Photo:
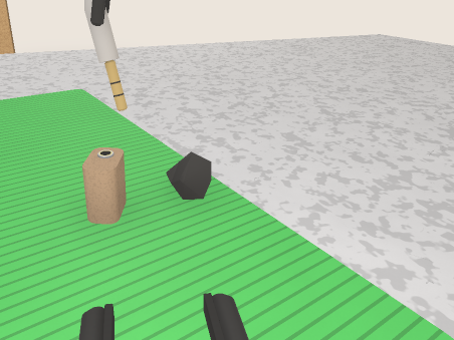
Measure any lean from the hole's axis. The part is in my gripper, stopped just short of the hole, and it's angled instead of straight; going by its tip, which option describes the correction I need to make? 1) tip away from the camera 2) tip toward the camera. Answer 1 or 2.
1
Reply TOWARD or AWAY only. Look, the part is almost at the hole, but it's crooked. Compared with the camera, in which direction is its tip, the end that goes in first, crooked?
TOWARD
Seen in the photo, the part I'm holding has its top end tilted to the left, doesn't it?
Yes
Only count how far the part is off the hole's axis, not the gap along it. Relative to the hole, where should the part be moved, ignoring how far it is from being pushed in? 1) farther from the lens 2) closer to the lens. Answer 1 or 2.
1
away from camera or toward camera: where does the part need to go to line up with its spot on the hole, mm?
away from camera, 2.5 mm
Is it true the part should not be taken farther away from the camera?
No
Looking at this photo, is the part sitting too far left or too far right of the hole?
It's sitting too far right.
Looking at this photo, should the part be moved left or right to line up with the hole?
It should be moved left.
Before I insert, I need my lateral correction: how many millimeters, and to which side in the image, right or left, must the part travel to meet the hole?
12.2 mm, left
